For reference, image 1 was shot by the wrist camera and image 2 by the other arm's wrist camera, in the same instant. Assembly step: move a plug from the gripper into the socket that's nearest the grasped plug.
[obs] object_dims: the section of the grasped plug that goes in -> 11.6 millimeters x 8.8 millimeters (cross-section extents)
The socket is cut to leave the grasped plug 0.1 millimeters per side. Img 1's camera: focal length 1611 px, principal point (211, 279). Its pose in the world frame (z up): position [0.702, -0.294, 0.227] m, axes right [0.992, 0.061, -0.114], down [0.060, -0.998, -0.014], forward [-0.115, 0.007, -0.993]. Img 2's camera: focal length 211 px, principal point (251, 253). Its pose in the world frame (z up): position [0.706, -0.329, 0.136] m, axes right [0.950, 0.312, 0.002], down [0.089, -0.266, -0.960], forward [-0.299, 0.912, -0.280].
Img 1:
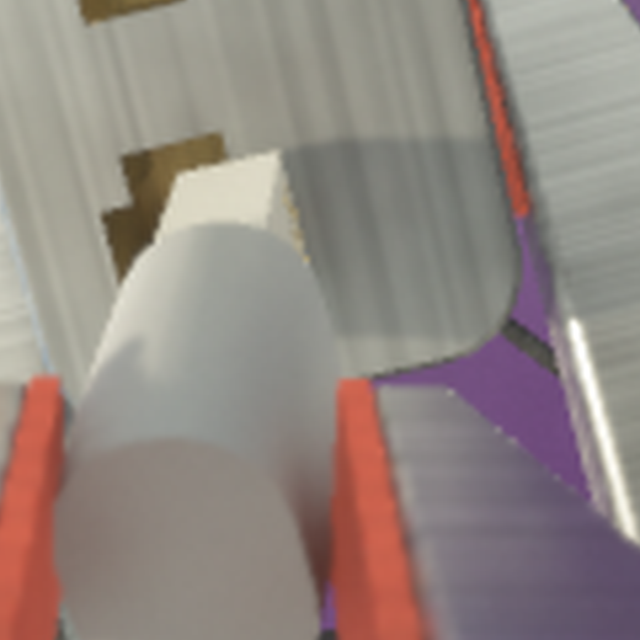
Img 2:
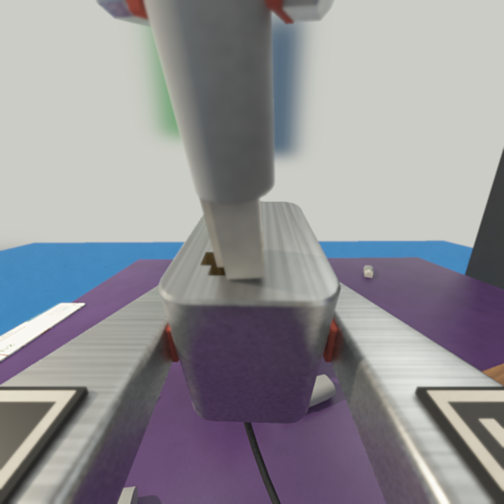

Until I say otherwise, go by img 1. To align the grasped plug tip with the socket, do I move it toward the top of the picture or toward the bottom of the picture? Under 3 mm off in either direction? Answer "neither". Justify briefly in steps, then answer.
Tip at (251, 244), socket at (192, 230)
Gap along the axis ≈ 1.2 mm
Pushed straight in, it lands at (252, 240)
Its miss has a component of 9.3 px toward the bottom of the picture
Scale that way ≈ 15.03 px/mm
Offset = 9.3 / 15.03 = 0.6 mm
Answer: neither
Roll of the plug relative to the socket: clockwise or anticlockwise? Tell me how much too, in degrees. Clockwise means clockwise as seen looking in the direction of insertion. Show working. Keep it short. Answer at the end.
Across its tip, its midline runs from (186, 258) to (318, 230)
Matched to the socket, that would run from (186, 258) to (318, 230)
So it's rolled about 0°
Answer: 0°
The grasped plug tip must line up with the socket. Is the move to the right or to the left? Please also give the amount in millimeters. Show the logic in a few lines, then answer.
Tip at (251, 244), socket at (192, 230)
Gap along the axis ≈ 1.2 mm
Pushed straight in, it lands at (252, 240)
Its miss has a component of 59.6 px to the right
Scale that way ≈ 15.32 px/mm
Offset = 59.6 / 15.32 = 3.9 mm
Answer: left, 3.9 mm
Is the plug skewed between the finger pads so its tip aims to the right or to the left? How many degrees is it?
right, 5°
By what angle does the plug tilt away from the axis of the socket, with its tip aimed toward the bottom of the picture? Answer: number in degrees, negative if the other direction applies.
-9
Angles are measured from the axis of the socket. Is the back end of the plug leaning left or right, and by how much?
Left, 2°
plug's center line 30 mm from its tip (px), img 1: (205, 474)
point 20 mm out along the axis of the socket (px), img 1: (167, 305)
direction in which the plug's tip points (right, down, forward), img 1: [0.10, -0.38, 0.92]
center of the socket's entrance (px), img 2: (229, 258)
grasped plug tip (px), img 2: (246, 258)
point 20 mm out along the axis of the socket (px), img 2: (222, 152)
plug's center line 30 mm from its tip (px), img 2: (218, 48)
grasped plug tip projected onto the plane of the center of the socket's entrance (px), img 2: (246, 263)
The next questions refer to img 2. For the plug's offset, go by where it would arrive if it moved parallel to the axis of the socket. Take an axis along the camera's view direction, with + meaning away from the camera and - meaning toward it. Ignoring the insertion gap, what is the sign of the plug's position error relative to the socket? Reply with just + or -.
-
